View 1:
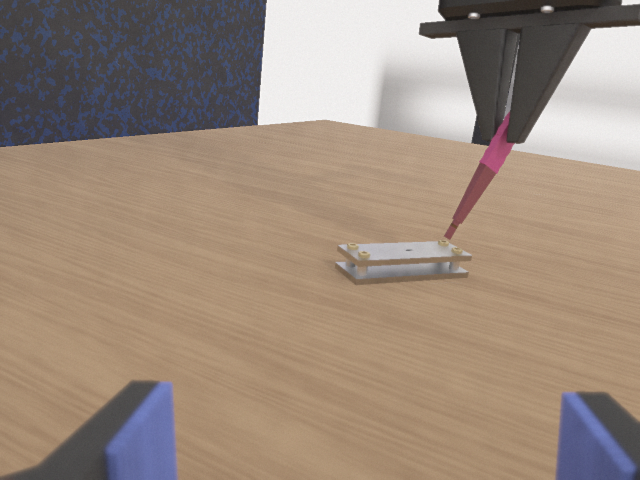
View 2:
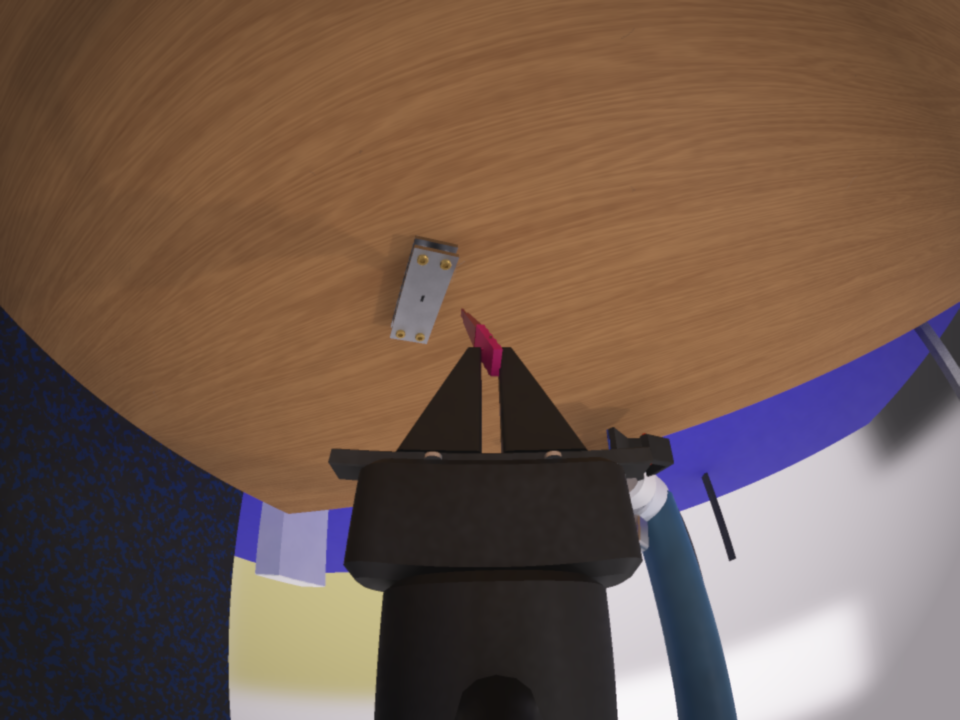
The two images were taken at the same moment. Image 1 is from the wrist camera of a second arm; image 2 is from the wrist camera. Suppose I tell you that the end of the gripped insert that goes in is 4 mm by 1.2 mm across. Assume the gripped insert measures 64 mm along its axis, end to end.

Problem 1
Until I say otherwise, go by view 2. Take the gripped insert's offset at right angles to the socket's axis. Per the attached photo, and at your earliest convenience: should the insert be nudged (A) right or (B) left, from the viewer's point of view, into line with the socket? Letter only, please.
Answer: B
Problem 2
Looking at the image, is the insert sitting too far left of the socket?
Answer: No
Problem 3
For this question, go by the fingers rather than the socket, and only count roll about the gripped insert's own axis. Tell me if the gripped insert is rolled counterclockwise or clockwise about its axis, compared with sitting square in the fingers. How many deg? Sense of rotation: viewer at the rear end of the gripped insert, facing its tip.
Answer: Can't tell exactly from this view: probably between 14 degrees clockwise and 27 degrees counterclockwise. I'd look again from closer, or from another side.
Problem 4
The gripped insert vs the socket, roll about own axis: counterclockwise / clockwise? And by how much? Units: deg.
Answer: Can't tell exactly from this view: somewhere between 23 degrees clockwise and 18 degrees counterclockwise. I'd look again from closer, or from another side.
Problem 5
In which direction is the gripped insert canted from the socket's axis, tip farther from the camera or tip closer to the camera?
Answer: farther
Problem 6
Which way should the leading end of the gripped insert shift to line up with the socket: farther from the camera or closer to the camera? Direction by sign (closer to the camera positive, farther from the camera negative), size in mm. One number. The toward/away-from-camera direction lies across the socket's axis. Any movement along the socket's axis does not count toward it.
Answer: 0.2
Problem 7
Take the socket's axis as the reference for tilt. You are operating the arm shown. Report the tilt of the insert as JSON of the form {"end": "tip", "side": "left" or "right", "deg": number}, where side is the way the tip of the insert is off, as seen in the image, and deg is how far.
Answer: {"end": "tip", "side": "left", "deg": 8}
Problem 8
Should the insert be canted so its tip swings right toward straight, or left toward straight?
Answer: Right
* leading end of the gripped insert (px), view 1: (446, 238)
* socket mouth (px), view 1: (409, 250)
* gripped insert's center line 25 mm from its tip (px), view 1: (474, 191)
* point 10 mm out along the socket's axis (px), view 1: (412, 231)
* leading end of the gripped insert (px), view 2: (462, 312)
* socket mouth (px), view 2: (422, 298)
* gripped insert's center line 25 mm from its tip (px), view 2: (472, 328)
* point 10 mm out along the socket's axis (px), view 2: (422, 310)
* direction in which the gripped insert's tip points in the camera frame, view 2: [-0.24, -0.41, 0.88]
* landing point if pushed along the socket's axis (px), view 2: (460, 296)
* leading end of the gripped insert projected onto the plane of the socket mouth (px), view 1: (442, 263)
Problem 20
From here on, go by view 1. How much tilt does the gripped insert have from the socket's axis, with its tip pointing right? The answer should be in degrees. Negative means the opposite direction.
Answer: -20
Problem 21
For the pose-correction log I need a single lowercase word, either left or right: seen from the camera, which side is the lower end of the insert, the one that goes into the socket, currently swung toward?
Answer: left
